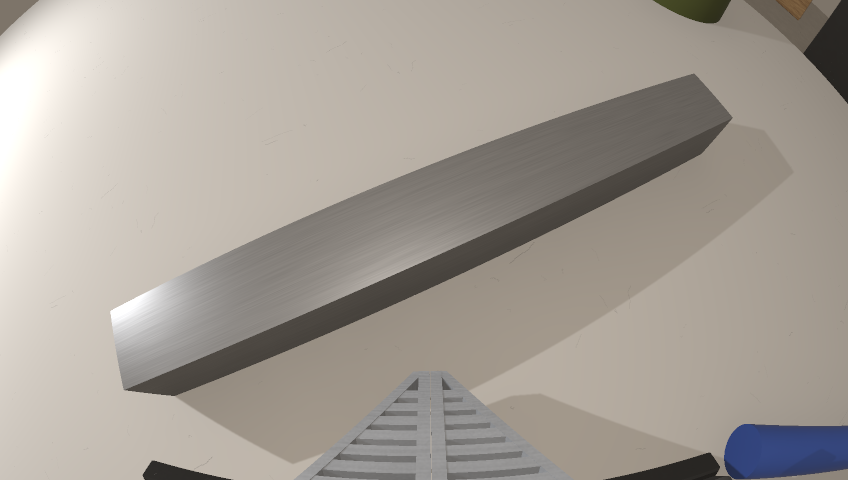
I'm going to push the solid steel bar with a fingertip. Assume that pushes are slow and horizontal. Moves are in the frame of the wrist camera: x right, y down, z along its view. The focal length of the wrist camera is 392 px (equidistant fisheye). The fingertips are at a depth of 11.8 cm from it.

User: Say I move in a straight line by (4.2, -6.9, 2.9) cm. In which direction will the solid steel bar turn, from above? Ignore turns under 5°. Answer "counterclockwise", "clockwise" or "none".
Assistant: counterclockwise

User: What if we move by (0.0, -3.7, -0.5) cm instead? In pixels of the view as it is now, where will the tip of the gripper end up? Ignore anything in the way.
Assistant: (430, 266)

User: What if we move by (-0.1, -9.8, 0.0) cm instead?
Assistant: (428, 71)
